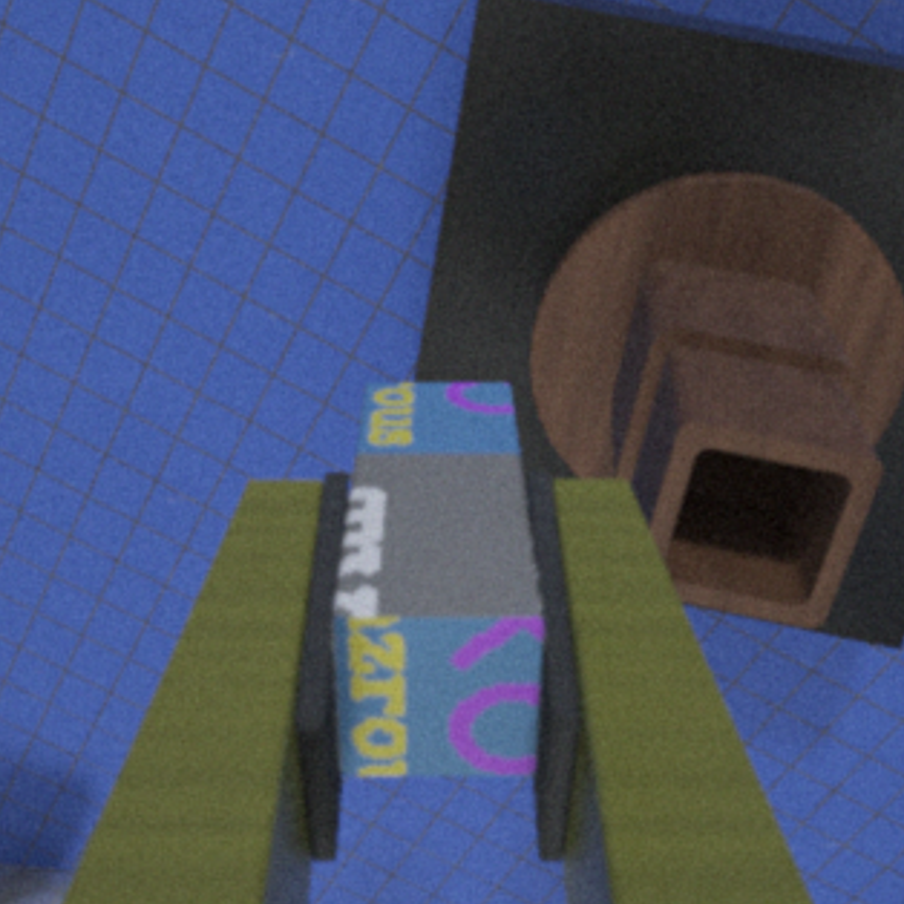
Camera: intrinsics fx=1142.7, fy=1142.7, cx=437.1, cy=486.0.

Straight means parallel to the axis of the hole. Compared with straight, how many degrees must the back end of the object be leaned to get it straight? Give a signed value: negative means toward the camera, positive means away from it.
-2°
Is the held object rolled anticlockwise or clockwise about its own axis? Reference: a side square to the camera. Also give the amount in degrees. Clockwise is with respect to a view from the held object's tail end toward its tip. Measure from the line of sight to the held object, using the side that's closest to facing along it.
0°
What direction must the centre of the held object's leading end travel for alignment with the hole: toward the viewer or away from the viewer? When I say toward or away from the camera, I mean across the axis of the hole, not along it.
away
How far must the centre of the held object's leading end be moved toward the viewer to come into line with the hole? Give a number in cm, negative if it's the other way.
-1.1
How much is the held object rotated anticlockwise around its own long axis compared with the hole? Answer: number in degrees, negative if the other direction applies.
9
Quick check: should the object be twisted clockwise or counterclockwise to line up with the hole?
clockwise
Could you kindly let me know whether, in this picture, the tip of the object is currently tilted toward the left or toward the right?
The tip is tilted toward the left.
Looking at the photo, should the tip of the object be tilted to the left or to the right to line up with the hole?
To the right.
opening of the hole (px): (753, 529)
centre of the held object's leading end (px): (437, 447)
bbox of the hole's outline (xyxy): [658, 444, 856, 608]
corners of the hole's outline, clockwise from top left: (698, 444), (856, 477), (806, 608), (658, 577)
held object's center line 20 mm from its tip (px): (437, 557)
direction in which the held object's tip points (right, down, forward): [0.00, -0.48, 0.88]
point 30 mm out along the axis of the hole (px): (799, 711)
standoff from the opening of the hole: 0.5 cm
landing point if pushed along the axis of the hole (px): (443, 428)
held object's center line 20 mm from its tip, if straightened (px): (407, 548)
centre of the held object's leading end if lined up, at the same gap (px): (759, 551)
